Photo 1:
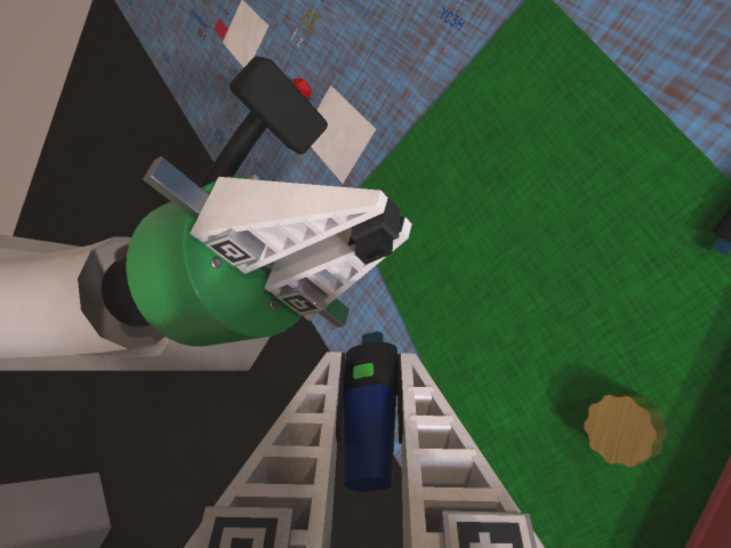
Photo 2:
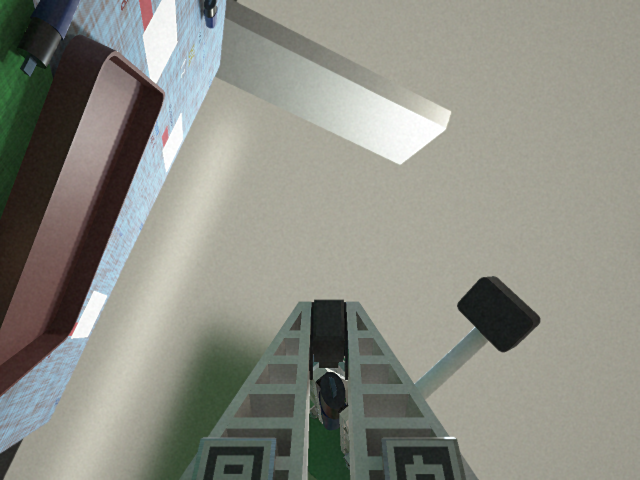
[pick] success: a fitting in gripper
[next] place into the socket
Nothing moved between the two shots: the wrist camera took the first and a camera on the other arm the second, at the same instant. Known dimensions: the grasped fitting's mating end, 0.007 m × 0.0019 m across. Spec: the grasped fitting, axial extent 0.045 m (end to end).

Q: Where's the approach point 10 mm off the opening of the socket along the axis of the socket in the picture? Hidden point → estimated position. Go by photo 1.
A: (371, 276)

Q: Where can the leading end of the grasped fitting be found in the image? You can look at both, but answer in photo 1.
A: (371, 334)

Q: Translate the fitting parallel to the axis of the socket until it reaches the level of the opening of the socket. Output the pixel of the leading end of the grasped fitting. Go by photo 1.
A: (377, 248)

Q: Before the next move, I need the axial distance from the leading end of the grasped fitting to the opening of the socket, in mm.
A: 35.3

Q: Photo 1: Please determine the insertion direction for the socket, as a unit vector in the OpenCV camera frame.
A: [0.06, -0.78, 0.63]

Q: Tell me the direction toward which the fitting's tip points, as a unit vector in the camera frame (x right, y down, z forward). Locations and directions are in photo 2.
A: [0.01, -0.60, -0.80]

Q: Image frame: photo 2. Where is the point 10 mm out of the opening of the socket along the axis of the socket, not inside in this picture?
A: (328, 365)

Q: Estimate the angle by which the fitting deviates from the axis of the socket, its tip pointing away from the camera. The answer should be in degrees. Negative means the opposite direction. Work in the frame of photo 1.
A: 1.1

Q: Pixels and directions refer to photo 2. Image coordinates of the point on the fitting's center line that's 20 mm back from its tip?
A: (332, 400)

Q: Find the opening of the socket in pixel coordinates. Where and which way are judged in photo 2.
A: (328, 352)

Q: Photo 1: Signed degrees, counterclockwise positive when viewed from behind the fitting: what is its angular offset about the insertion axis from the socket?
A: -12.8

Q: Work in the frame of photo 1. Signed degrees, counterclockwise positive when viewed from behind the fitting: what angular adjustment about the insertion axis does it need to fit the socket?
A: +12.8

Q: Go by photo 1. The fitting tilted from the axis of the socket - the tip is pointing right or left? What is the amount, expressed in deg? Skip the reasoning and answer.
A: 2.4° left

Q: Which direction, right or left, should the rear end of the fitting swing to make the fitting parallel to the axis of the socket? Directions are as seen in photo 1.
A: Left

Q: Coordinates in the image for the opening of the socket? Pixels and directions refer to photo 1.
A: (373, 255)

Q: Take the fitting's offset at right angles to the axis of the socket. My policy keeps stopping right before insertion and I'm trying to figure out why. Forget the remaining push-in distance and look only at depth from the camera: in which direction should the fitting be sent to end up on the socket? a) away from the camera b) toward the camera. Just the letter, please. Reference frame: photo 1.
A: a

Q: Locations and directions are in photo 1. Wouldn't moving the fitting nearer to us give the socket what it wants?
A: No

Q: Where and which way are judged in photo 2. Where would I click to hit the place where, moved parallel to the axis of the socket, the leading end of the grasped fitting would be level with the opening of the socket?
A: (333, 344)

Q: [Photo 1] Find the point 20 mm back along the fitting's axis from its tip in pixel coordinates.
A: (370, 393)

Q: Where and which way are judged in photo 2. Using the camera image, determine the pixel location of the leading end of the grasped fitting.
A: (333, 384)
